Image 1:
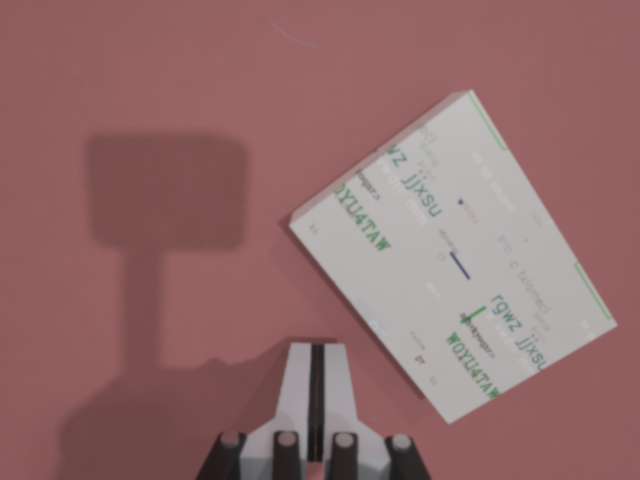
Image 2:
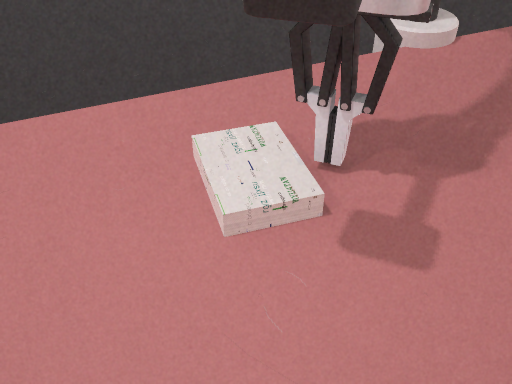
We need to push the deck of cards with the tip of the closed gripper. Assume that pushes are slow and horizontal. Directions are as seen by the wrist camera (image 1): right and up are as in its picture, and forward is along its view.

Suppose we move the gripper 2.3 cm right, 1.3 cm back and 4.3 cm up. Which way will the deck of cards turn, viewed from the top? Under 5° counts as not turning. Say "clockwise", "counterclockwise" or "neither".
clockwise

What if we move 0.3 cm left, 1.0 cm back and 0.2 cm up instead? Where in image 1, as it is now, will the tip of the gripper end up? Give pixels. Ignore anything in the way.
[308, 363]
